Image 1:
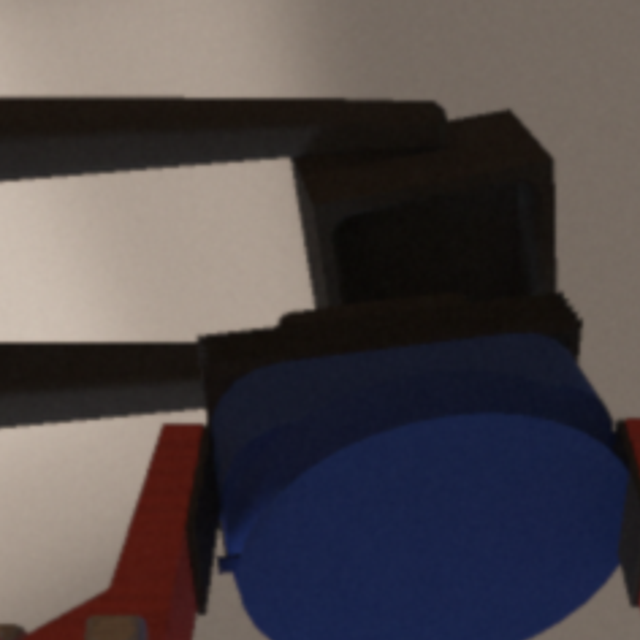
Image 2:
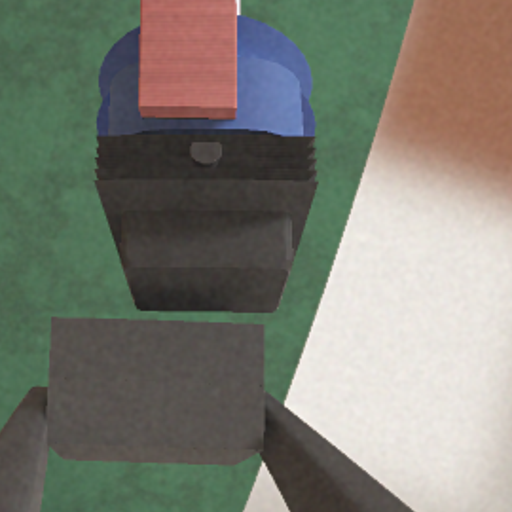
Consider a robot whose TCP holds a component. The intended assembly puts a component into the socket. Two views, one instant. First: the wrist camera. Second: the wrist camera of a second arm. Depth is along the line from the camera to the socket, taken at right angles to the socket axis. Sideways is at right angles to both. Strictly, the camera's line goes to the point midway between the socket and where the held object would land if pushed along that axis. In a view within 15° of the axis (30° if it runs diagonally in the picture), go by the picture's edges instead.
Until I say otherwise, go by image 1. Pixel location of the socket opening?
[444, 292]

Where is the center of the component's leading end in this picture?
[372, 379]

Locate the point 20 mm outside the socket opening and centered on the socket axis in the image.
[477, 350]

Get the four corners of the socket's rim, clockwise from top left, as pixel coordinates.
[335, 220], [536, 181], [541, 355], [360, 394]

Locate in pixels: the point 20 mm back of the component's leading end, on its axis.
[400, 446]

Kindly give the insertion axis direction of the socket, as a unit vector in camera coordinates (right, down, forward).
[-0.24, -0.58, 0.78]

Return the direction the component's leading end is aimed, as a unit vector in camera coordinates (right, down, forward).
[-0.24, -0.58, 0.78]

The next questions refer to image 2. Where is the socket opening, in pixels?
[154, 344]

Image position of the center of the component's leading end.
[206, 291]

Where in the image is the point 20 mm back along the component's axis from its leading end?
[206, 199]

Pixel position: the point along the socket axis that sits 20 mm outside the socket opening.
[157, 256]

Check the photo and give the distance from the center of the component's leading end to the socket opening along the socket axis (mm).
7.4 mm

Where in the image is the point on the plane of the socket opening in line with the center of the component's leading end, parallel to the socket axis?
[206, 328]

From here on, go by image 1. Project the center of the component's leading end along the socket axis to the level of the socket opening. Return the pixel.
[363, 357]

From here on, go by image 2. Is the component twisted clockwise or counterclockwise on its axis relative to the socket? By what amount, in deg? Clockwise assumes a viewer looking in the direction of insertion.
Clockwise, 5.5 degrees

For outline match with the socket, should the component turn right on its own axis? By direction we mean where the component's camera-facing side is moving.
Yes

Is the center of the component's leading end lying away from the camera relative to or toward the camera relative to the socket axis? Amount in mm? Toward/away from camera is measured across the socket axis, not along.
Toward, 14.9 mm

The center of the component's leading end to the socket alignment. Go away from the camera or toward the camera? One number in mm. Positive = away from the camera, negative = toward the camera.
14.9
